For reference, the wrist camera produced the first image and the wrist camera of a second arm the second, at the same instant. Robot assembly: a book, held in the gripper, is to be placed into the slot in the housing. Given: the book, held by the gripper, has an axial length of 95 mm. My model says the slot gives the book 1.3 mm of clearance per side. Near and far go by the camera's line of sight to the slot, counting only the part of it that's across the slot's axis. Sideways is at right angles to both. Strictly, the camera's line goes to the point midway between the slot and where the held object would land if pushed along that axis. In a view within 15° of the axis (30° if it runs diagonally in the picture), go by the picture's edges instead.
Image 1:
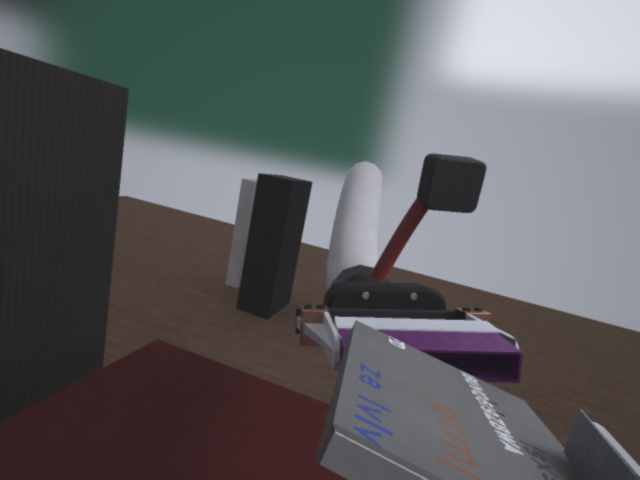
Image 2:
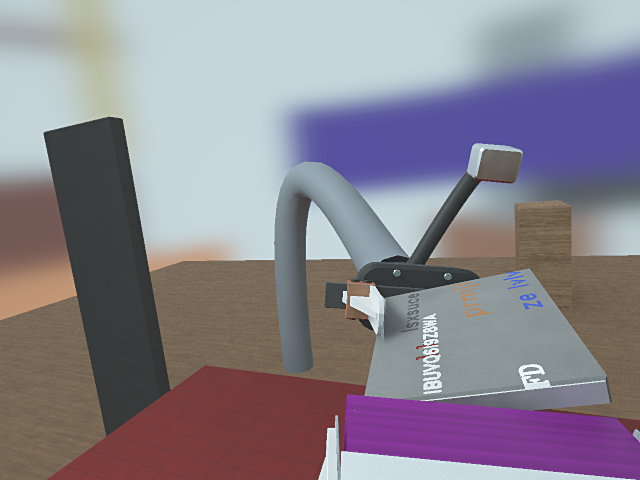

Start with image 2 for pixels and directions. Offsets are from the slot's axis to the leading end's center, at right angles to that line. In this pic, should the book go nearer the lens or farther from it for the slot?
Farther

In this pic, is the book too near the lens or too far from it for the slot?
Too near

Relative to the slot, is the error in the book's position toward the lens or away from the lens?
Toward the lens

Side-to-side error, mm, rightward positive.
3 mm

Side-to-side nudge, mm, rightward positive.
-3 mm

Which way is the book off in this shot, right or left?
It's off to the right.

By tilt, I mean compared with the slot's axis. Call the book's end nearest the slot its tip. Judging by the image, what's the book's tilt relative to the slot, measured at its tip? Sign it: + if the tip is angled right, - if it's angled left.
-11°

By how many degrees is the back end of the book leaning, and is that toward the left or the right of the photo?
11°, toward the right.
